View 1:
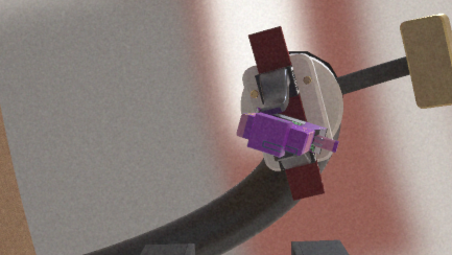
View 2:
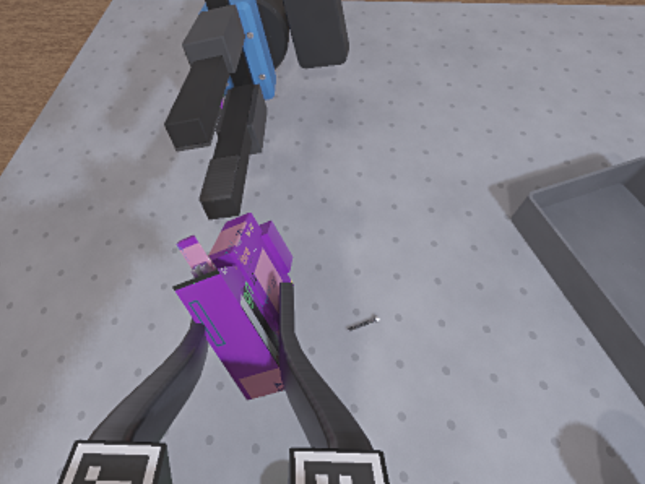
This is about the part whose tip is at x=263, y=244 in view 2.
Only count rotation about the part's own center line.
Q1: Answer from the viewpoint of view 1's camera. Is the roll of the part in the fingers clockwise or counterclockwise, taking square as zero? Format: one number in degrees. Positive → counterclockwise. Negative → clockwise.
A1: -30
